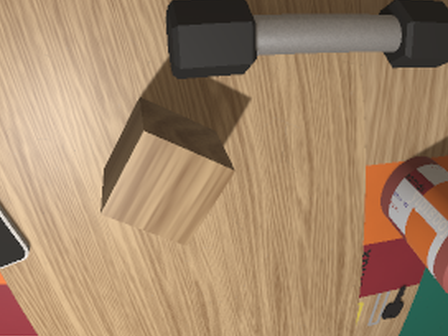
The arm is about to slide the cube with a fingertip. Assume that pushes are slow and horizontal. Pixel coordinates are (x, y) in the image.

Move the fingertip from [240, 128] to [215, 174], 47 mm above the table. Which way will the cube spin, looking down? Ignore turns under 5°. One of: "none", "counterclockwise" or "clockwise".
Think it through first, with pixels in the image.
In the image, it goes mostly down.
The center of mass is at [162, 169]. Projected to the push's height, it's at [165, 184].
The push's line passes right of the center of mass.
Pushing down, right of the center of mass, turns it clockwise.
Answer: clockwise
